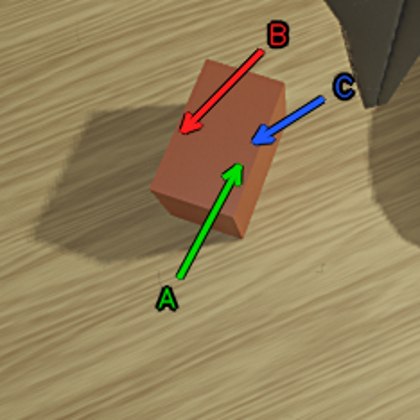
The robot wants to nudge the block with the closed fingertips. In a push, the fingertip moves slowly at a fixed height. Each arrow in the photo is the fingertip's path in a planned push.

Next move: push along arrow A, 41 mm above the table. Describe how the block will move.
It slides, and turns counterclockwise by about 20° (seen from above).
